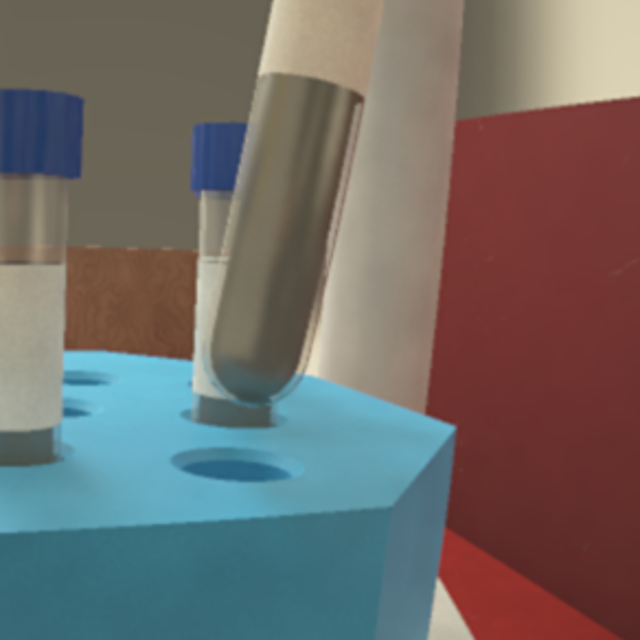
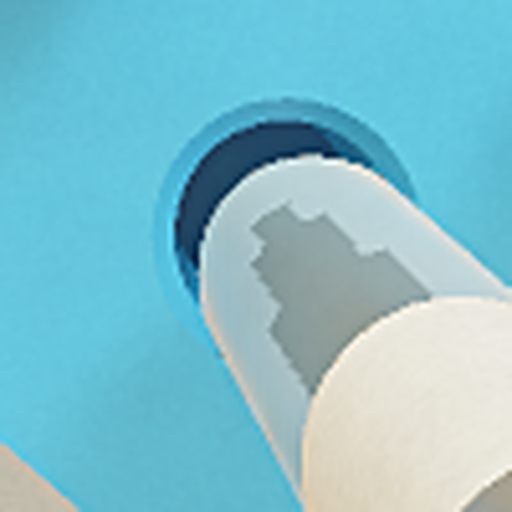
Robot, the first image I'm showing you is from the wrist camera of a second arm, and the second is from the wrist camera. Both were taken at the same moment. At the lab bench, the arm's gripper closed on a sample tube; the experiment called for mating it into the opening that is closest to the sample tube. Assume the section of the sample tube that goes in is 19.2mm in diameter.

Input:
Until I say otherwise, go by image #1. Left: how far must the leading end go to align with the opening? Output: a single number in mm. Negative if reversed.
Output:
0

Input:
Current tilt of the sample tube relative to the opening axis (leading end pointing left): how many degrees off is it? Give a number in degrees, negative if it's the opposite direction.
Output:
10

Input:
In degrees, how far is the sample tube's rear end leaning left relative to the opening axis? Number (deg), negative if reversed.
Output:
-10

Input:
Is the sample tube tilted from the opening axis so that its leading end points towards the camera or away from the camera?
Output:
Towards
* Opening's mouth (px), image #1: [237, 463]
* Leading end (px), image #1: [243, 403]
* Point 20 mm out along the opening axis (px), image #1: [243, 353]
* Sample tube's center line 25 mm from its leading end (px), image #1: [274, 265]
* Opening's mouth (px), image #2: [287, 236]
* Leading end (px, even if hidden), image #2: [295, 251]
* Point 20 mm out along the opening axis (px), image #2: [301, 254]
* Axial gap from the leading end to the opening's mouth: 11 mm
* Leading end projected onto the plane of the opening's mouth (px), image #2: [287, 241]
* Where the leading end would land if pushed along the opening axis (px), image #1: [239, 463]
